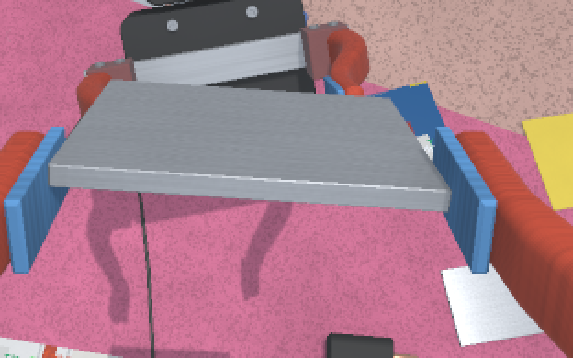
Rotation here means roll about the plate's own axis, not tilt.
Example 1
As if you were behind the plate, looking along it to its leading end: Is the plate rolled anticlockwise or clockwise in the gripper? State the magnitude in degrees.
4° clockwise

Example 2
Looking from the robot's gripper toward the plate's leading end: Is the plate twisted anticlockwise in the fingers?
No
